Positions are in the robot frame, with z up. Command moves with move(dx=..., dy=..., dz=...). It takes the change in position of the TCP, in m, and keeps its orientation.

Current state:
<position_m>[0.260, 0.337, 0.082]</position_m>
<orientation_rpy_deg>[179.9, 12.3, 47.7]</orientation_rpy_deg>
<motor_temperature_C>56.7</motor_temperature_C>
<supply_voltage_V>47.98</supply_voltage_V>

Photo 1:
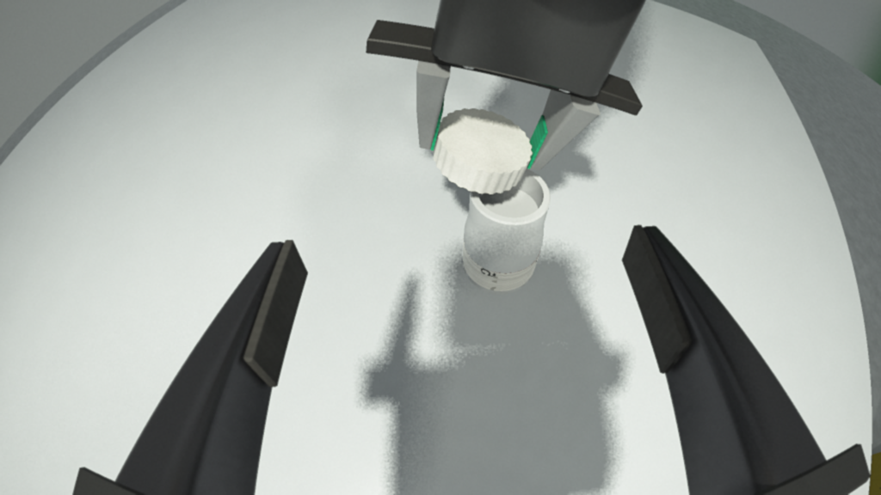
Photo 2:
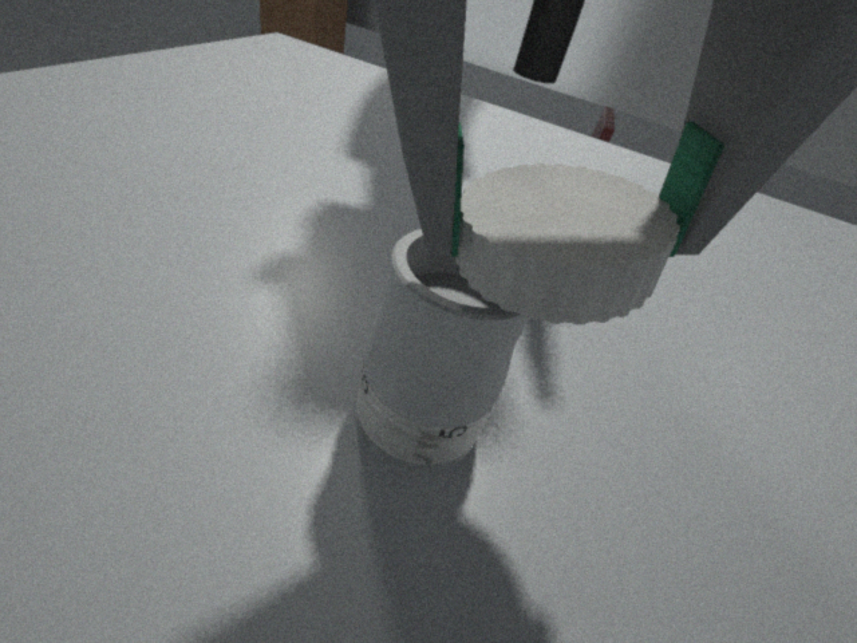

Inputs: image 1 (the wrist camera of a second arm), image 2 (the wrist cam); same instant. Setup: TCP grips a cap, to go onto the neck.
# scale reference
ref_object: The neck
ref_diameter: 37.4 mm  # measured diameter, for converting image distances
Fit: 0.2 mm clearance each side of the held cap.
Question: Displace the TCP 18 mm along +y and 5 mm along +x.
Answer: move(dx=0.005, dy=0.018, dz=0.000)
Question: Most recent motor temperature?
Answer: 56.7 C
